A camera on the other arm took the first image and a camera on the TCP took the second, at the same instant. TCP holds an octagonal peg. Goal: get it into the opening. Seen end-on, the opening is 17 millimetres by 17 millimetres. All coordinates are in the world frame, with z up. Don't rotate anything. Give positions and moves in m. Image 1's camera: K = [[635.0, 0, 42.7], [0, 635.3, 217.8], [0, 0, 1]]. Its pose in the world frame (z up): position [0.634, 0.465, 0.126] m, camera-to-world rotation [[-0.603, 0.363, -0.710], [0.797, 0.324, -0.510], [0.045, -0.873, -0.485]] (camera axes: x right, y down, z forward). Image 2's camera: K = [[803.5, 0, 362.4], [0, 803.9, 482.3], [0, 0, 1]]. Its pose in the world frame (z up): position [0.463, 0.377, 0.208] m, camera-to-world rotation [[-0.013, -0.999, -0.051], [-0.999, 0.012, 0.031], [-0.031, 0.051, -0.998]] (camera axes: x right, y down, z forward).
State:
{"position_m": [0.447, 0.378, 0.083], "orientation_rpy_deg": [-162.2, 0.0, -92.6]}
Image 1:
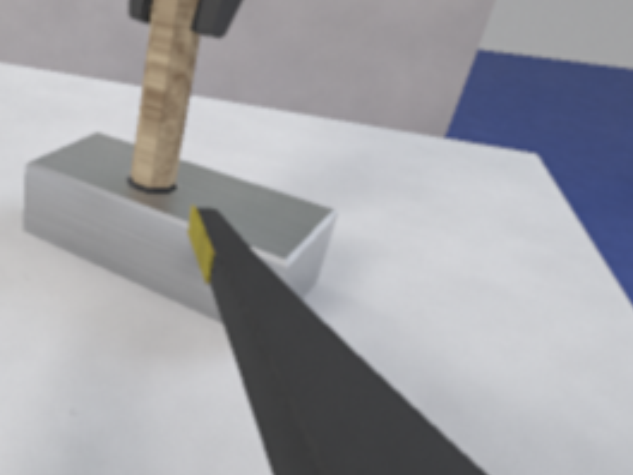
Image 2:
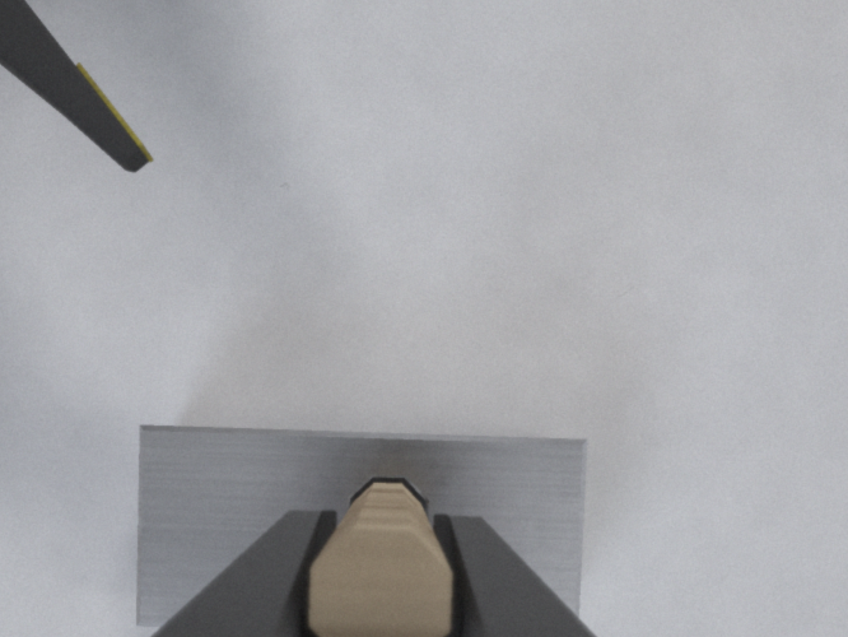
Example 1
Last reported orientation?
[-162.2, 0.0, -92.6]
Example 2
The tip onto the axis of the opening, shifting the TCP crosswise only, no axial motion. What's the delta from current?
[0.000, 0.000, 0.000]
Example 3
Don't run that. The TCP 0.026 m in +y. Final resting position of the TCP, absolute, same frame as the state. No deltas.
[0.447, 0.404, 0.083]
